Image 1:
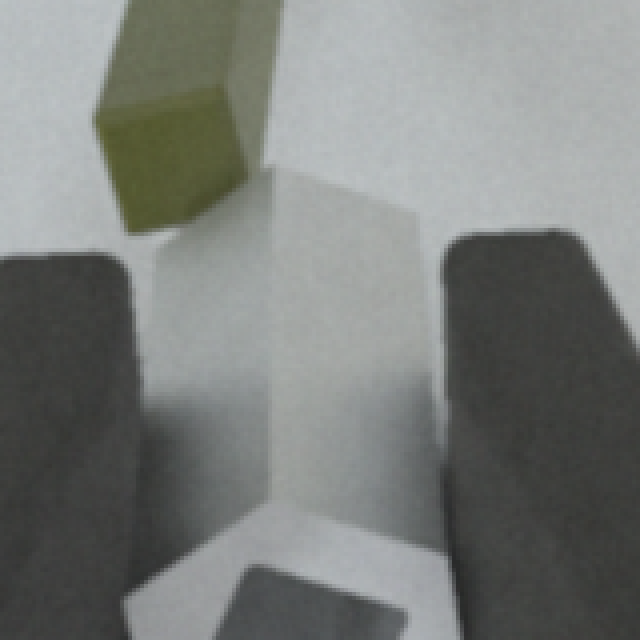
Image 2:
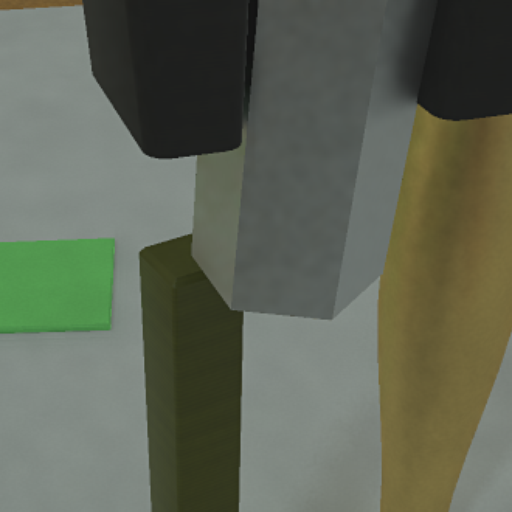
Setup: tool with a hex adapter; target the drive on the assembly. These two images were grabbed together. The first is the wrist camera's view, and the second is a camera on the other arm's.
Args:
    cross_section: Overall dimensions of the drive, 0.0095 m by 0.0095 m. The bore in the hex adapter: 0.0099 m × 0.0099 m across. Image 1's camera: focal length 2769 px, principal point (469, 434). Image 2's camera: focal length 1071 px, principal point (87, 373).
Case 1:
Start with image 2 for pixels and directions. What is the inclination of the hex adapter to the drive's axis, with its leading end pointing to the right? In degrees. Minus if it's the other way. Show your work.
Leading end at (285, 266)
20 mm back along its center line: (306, 100)
If it were straight, that would be at (293, 94)
The difference has a component of 12.5 px to the right
At about 10.33 px/mm, that's 12.5 / 10.33 = 1.2 mm
Its back end leans asin(1.2 / 20) = 3° that way, so its leading end points to the left
So: -3

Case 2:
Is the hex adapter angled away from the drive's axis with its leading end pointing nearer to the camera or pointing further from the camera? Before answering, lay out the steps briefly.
If it were straight, the hex adapter would be seen about 58° from end-on
It's seen about 55° from end-on
Its back end leans 58 - 55 = 3° nearer to the camera, so its leading end points further from the camera
So: further

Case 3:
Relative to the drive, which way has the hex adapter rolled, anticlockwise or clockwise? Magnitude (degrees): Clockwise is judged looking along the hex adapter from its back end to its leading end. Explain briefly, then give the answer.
Across its leading end, its midline runs from (197, 257) to (376, 275)
Matched to the drive, that would run from (207, 289) to (359, 244)
So it's rolled about 35° clockwise
So: clockwise, 35°

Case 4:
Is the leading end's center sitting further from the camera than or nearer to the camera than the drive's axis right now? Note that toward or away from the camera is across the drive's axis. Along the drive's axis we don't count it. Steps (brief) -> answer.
Image 2: leading end at (285, 266), drive at (190, 253)
Image 1: leading end at (298, 295), drive at (174, 166)
Let g be the gap along the axis, d the offset away from image 2's camera, and s the offset to the right in image 2
s ≈ 10.7 mm
In image 2 it looks -1.7 mm out along the axis: 0.85 g + 0.52 d - 0.03 s = -1.7
In image 1 it looks 6.8 mm out along the axis: 0.38 g - 0.92 d + 0.07 s = 6.8
Solving: g = 1.9 mm, d = -5.8 mm
So: nearer
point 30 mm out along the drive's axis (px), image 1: (134, 354)
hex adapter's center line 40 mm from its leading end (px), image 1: (299, 632)
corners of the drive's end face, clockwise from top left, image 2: (145, 246), (204, 229), (237, 259), (176, 278)
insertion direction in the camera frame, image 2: [0.07, 0.79, 0.61]
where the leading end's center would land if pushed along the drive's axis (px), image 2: (284, 280)
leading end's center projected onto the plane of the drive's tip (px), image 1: (299, 284)

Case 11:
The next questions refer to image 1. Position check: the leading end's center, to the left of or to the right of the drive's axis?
right

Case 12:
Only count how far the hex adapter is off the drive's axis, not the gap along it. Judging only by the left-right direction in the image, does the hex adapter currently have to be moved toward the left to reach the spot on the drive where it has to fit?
Yes
